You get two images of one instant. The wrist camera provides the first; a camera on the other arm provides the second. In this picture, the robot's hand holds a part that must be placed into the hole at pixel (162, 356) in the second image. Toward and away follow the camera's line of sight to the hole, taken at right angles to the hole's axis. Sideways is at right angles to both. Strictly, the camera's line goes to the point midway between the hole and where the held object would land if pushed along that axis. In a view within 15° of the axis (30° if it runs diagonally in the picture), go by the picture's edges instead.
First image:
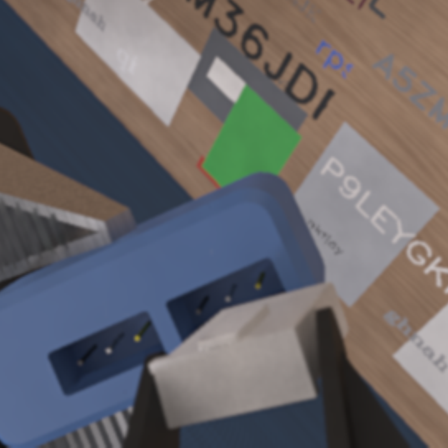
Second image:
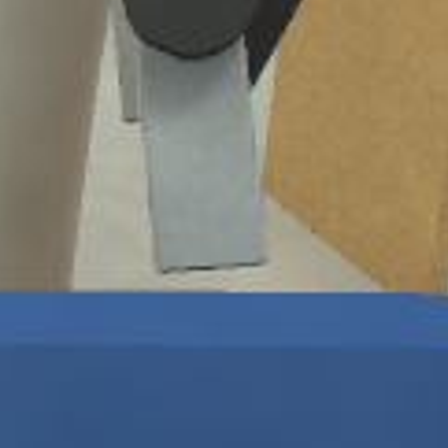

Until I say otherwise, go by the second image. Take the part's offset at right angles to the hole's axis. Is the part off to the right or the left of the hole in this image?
The right
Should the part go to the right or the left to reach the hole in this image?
The left
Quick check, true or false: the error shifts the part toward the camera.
False
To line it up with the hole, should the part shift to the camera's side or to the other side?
the camera's side
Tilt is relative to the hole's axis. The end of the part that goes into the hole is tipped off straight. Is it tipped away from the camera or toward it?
away
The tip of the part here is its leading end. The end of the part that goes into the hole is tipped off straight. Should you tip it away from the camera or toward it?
toward
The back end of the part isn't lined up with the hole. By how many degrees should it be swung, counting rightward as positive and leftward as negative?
+4°
